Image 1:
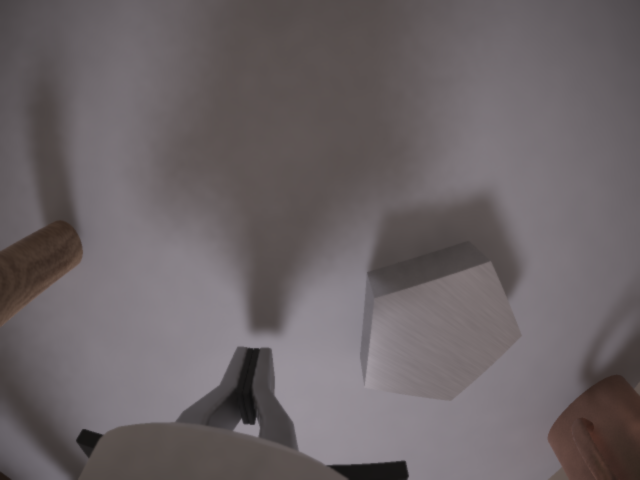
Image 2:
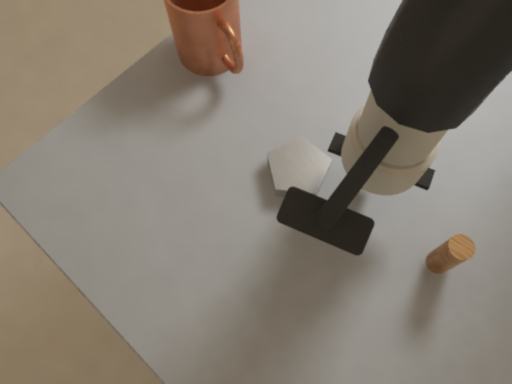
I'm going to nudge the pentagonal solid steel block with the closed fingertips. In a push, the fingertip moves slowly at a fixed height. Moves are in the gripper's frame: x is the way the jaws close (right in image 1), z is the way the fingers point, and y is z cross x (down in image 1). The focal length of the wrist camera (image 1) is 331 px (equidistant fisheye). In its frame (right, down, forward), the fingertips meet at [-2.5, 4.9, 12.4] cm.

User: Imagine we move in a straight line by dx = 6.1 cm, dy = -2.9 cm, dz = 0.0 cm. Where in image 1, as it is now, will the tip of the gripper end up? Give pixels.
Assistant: [420, 302]

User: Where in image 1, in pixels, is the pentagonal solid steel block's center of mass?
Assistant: [437, 329]

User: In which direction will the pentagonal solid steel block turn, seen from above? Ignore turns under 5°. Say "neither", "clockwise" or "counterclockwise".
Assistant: clockwise
